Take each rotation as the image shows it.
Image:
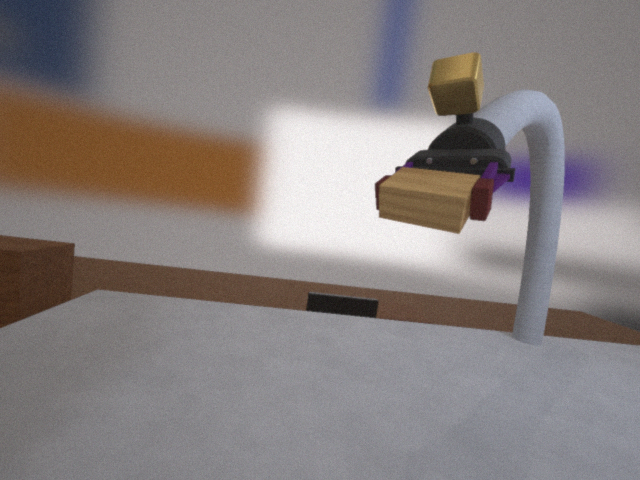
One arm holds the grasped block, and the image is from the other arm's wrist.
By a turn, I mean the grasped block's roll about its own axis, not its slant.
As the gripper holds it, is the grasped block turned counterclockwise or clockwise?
clockwise
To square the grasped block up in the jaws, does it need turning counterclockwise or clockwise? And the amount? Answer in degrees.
counterclockwise, 5 degrees
